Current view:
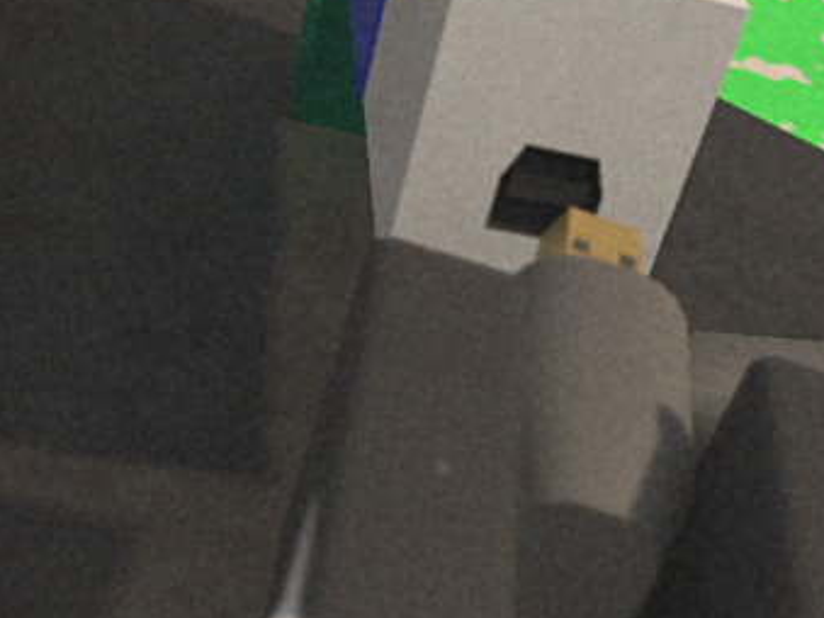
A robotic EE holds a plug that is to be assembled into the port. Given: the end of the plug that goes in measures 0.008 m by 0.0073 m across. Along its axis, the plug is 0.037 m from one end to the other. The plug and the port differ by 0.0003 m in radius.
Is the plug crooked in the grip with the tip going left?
No
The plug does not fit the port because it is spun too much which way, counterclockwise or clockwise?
clockwise
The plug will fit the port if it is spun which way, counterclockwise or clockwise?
counterclockwise
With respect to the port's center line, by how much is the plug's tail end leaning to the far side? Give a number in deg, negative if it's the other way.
-7
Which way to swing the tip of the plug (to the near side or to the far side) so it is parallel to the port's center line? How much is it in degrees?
Near side, 7°
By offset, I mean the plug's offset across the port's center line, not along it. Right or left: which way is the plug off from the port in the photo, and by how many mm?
Right, 1.7 mm
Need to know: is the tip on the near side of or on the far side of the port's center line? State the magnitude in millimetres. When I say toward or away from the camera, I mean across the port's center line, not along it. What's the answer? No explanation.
Far side, 1.1 mm
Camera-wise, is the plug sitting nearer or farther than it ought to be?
farther
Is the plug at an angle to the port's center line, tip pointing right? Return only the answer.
Yes
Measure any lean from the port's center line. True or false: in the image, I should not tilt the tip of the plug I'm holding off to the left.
False
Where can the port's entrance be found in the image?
[549, 195]
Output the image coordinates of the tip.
[589, 259]
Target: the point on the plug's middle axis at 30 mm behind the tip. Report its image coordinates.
[576, 492]
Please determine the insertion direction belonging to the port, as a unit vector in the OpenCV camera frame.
[-0.14, -0.68, 0.72]
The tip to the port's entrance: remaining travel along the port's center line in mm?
8.5 mm
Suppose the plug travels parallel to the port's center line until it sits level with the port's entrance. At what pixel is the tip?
[573, 201]
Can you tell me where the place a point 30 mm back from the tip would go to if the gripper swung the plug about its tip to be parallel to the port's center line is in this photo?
[659, 519]
